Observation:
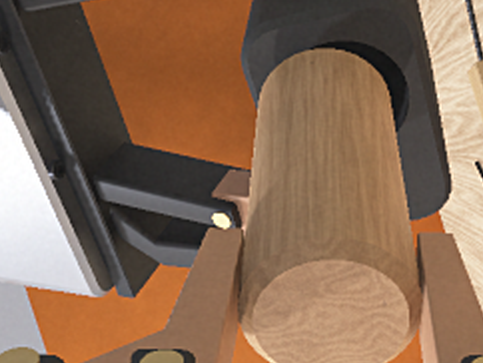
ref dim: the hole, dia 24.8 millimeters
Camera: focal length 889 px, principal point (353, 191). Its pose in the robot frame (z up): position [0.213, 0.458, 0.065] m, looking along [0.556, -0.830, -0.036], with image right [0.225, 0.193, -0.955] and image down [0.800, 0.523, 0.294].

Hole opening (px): (344, 100)
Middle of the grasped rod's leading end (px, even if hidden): (324, 104)
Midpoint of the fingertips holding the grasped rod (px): (330, 260)
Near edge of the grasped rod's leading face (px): (325, 54)
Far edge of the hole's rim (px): (342, 155)
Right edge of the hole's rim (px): (409, 102)
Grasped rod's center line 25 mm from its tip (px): (326, 176)
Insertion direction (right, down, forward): [-0.01, -0.57, 0.82]
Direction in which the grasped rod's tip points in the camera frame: [-0.04, -0.55, 0.83]
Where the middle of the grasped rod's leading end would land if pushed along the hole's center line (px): (324, 99)
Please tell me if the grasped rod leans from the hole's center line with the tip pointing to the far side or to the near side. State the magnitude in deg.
Far side, 1°
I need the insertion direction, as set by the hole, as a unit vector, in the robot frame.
[0.00, -0.98, -0.19]
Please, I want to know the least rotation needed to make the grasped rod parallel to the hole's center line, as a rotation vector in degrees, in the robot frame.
[2, 0, -1]
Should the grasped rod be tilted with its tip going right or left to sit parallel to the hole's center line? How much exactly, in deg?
Right, 2°
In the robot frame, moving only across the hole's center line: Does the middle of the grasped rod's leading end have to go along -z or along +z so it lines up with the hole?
-z
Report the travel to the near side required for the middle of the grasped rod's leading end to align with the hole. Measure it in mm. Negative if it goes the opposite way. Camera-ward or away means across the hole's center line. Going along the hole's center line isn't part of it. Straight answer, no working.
0.0
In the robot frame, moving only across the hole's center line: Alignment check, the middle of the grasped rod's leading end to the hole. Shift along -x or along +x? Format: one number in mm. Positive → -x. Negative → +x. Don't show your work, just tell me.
-1.0
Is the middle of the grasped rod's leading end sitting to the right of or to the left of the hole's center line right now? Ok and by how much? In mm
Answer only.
Left, 3.6 mm
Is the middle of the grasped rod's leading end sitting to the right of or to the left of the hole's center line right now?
Left
